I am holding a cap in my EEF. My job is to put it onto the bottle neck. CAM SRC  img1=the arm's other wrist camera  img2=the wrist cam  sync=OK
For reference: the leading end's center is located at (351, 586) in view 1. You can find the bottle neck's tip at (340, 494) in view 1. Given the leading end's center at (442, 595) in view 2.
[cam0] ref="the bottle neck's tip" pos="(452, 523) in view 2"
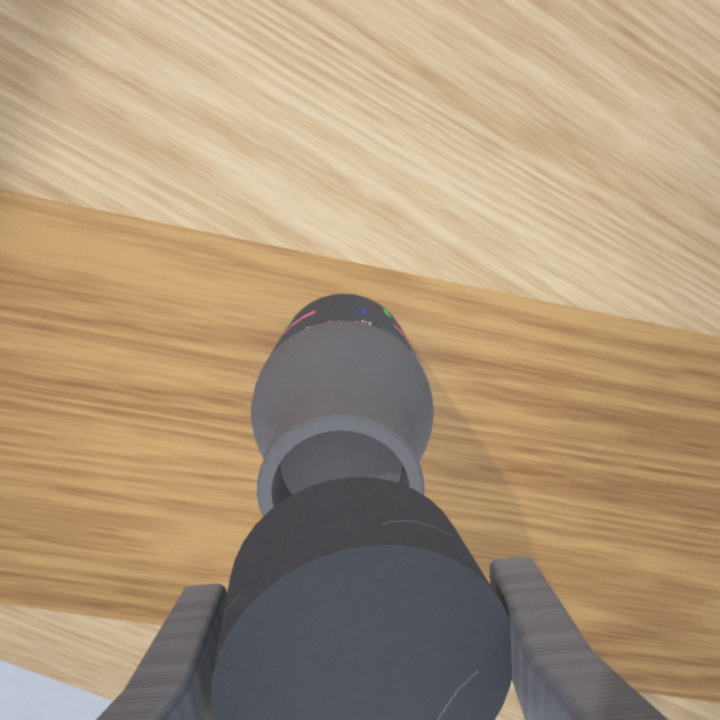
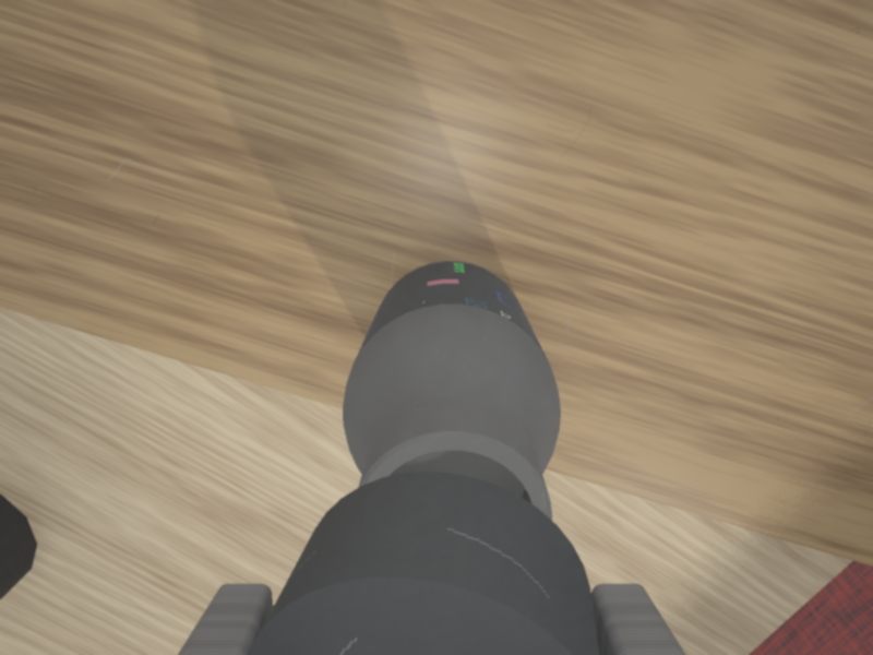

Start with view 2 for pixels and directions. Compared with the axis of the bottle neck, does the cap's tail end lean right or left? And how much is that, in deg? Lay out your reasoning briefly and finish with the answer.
Leading end at (442, 595)
10 mm back along its center line: (433, 646)
If it were straight, that would be at (442, 645)
The difference has a component of 8.8 px left
At about 6.78 px/mm, that's 8.8 / 6.78 = 1.3 mm
Its tail end leans asin(1.3 / 10) = 7° that way, so its leading end points right
Answer: Left, 7°
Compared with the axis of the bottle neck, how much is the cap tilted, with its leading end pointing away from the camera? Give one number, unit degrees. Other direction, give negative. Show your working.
If it were straight, the cap would be seen about 42° from end-on
It's seen about 45° from end-on
Its tail end leans 45 - 42 = 3° away from the camera, so its leading end points toward the camera
Answer: -3
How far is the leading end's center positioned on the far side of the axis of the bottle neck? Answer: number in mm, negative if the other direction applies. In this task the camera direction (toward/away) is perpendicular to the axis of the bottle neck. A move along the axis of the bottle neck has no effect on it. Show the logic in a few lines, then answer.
View 2: leading end at (442, 595), bottle neck at (452, 523)
View 1: leading end at (351, 586), bottle neck at (340, 494)
Let g be the gap along the axis, d the offset away from view 2's camera, and s the offset to the right in view 2
s ≈ -1.8 mm
In view 2 it looks 11.1 mm out along the axis: 0.58 g + 0.81 d + 0.01 s = 11.1
In view 1 it looks 17.5 mm out along the axis: 0.52 g - 0.84 d + 0.12 s = 17.5
Solving: g = 26.1 mm, d = -4.9 mm
Answer: -4.9
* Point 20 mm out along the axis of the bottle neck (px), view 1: (339, 546)
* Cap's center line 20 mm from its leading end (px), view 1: (368, 671)
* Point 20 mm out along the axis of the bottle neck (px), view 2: (453, 593)
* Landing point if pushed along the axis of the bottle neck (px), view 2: (443, 503)
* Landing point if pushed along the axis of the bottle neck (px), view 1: (350, 510)
